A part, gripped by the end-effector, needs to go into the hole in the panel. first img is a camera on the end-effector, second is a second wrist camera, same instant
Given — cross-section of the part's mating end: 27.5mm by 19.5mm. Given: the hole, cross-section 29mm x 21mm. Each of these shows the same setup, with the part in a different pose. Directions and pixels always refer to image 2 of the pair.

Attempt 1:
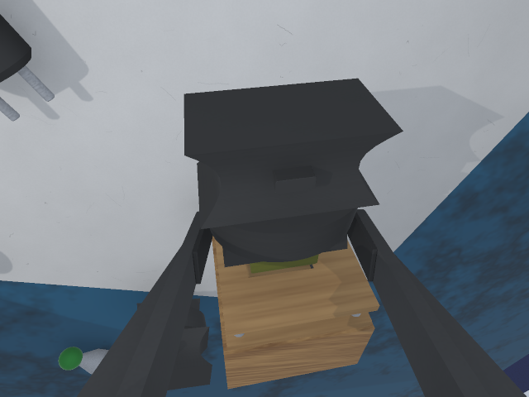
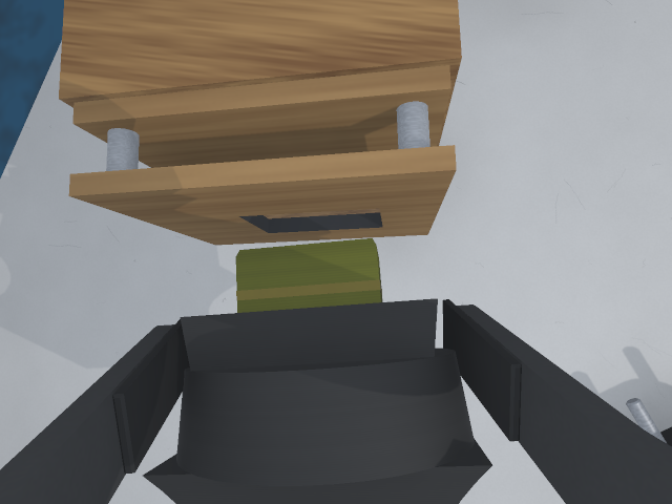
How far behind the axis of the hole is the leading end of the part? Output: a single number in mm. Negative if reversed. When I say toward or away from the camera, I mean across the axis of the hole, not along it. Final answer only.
-4
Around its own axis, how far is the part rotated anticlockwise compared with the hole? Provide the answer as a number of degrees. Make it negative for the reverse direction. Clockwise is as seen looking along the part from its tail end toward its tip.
-1
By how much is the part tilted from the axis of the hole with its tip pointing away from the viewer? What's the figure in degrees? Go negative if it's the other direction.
2

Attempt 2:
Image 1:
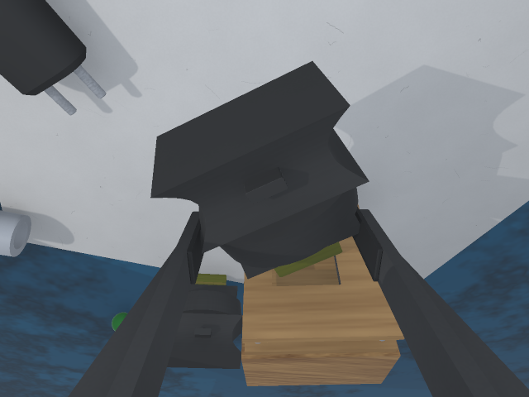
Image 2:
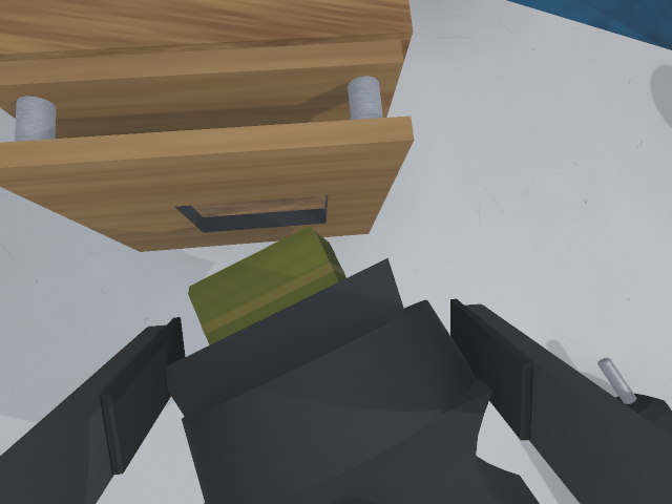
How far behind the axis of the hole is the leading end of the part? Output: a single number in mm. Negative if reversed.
2
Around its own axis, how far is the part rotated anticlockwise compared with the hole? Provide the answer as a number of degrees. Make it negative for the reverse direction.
11
